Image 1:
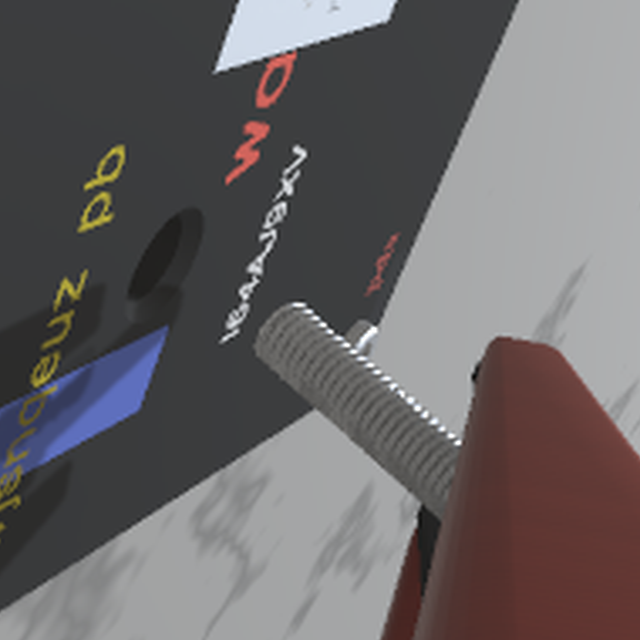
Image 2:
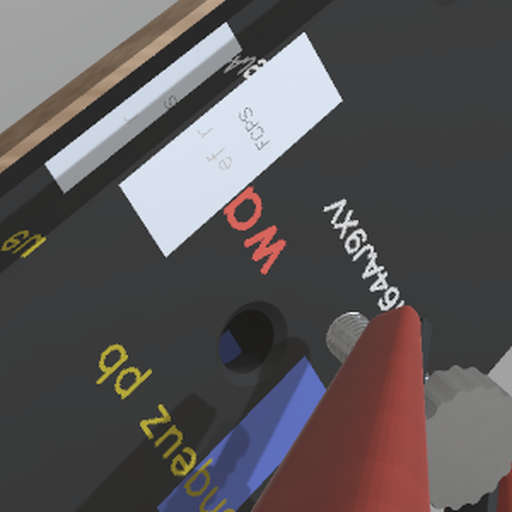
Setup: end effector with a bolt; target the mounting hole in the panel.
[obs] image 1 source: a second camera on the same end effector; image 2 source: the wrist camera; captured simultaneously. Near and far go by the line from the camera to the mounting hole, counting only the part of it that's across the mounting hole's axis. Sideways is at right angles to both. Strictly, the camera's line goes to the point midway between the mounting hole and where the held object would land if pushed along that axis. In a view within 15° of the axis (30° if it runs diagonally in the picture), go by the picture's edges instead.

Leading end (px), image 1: [279, 329]
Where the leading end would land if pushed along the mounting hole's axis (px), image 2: [308, 321]
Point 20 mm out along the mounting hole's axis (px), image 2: [400, 394]
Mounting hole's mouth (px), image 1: [165, 265]

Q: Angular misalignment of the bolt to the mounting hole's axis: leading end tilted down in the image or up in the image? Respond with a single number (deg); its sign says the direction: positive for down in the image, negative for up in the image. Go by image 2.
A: -14.2

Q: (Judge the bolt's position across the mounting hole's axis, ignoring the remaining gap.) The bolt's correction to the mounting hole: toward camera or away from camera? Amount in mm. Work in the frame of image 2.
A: Toward camera, 4.7 mm.
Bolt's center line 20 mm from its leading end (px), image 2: [460, 441]
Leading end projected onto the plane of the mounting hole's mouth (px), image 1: [199, 281]

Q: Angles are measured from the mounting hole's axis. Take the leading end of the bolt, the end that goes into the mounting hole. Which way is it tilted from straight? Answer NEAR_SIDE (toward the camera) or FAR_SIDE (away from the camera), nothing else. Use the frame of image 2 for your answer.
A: FAR_SIDE

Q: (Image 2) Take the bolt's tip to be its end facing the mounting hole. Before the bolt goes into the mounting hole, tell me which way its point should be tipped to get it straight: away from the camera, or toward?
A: Toward
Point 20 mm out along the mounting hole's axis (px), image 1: [476, 452]
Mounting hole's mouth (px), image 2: [252, 343]
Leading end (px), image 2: [346, 333]
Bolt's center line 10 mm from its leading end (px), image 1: [400, 436]

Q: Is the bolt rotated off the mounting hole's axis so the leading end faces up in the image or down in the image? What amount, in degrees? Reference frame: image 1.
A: Up, 9.2 deg

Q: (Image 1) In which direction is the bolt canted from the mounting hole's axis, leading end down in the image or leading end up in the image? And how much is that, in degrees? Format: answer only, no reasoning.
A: Up, 9.2 deg
